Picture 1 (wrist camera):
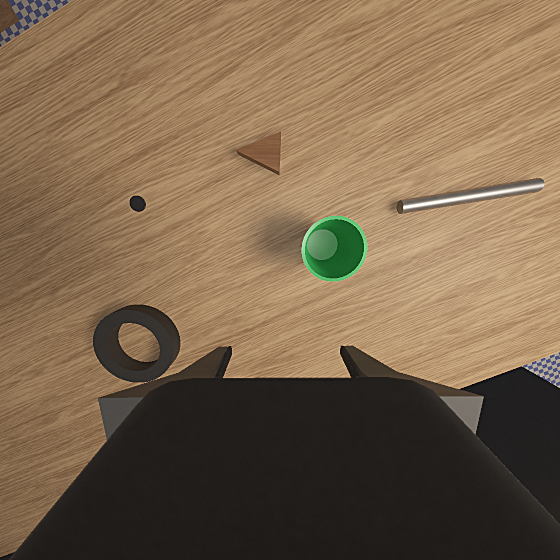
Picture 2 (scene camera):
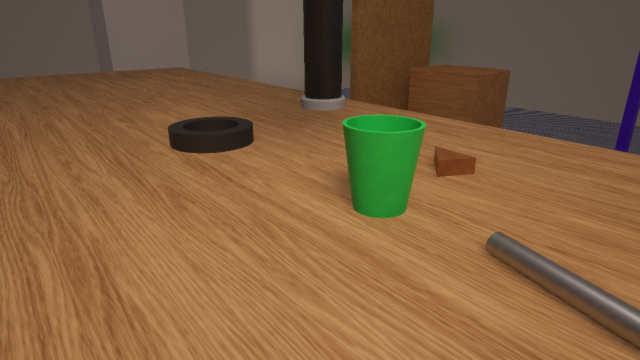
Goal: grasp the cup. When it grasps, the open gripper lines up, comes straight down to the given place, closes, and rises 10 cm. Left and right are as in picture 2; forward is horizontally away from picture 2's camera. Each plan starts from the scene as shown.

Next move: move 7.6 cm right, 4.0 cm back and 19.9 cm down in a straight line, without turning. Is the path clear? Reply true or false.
false

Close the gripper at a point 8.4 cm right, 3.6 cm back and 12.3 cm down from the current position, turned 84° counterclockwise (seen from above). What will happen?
The fingers miss it, and close on air.

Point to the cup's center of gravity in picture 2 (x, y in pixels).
[381, 168]

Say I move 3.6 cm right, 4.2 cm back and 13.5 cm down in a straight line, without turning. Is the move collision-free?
No.

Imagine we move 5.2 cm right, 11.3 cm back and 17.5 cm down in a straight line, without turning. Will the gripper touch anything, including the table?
Yes.
